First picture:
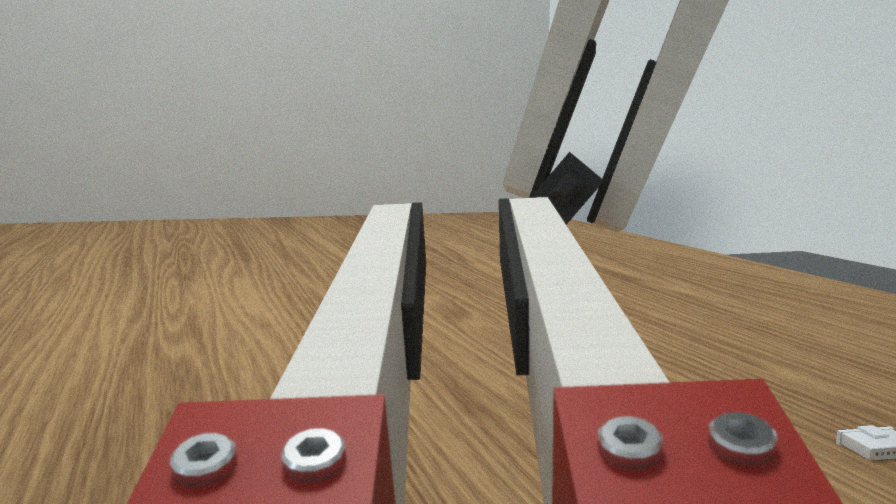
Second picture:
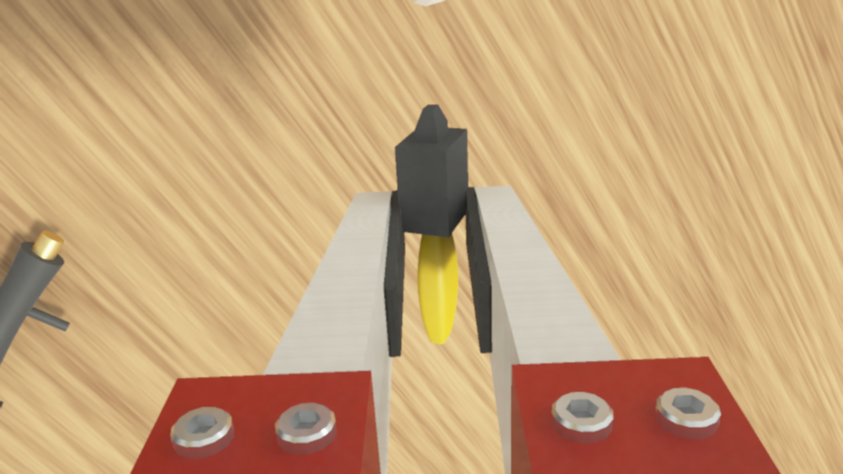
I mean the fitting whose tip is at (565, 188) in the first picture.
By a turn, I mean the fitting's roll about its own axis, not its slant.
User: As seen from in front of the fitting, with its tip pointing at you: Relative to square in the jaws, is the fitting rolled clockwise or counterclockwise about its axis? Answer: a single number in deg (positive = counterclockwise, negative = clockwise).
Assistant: -20

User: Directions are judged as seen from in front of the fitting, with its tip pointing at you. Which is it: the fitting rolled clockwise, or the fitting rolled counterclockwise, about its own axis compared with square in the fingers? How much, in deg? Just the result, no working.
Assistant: 20 degrees clockwise

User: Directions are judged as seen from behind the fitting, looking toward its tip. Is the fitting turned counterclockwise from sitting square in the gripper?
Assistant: Yes

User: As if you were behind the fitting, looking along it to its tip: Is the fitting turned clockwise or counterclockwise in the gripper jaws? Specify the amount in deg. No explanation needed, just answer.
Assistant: 20 degrees counterclockwise
